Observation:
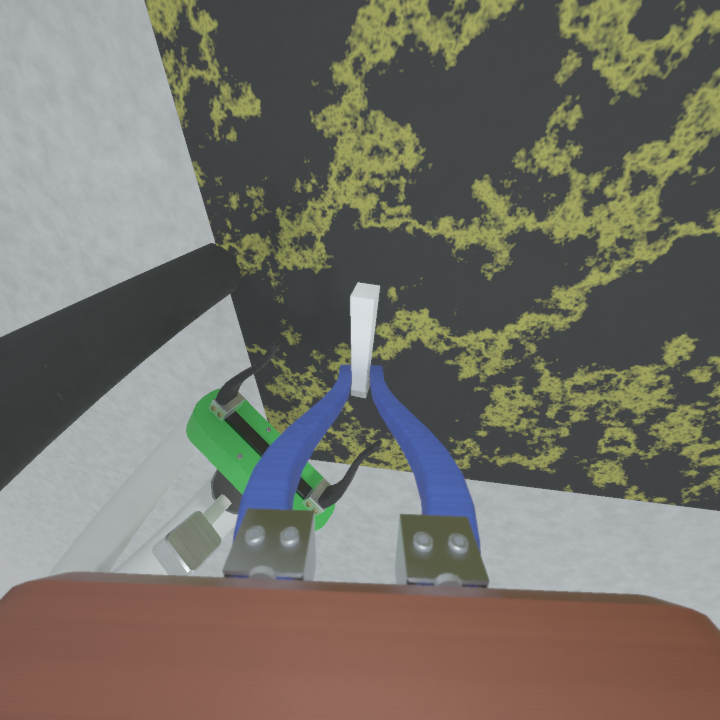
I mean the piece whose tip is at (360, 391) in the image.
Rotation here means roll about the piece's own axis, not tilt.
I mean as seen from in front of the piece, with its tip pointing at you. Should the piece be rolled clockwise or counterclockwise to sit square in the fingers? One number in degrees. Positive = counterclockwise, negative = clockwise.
-12
